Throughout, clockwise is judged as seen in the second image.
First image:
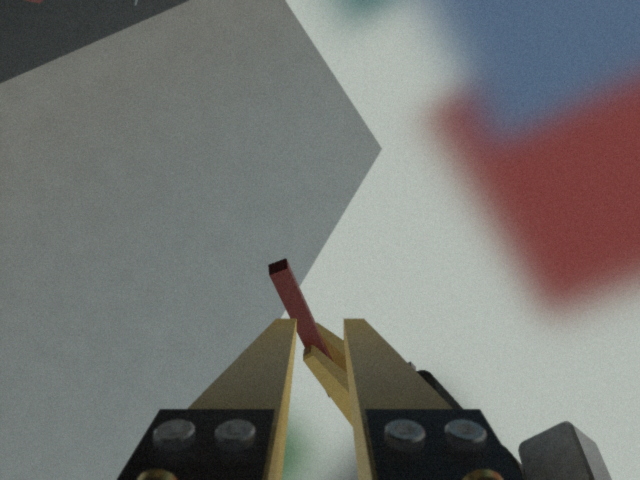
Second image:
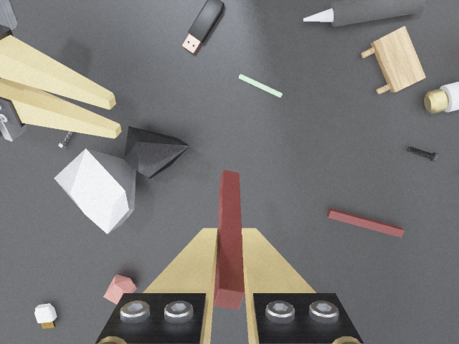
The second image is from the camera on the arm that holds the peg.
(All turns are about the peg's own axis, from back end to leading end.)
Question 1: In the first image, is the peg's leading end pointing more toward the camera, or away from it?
Toward
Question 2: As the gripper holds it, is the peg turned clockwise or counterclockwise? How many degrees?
13 deg clockwise
